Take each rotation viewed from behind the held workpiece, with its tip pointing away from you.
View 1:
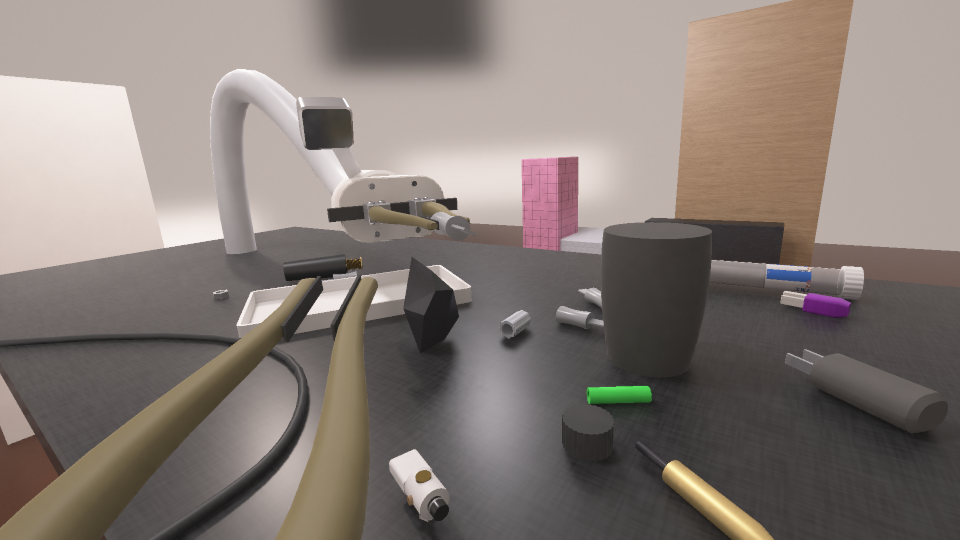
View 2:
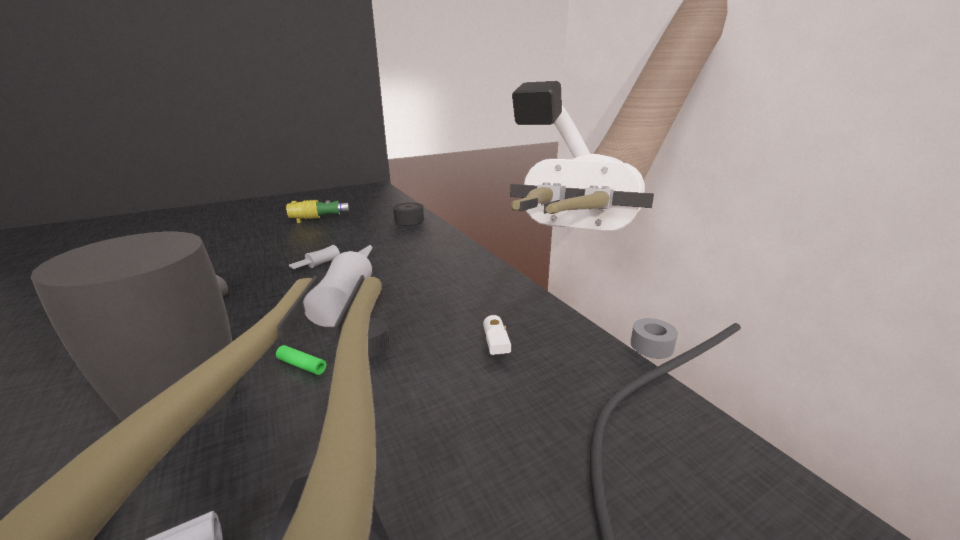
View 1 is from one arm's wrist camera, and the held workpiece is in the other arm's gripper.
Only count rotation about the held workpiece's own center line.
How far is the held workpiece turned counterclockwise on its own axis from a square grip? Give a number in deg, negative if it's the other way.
30
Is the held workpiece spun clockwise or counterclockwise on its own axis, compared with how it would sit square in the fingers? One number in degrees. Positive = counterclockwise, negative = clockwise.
30
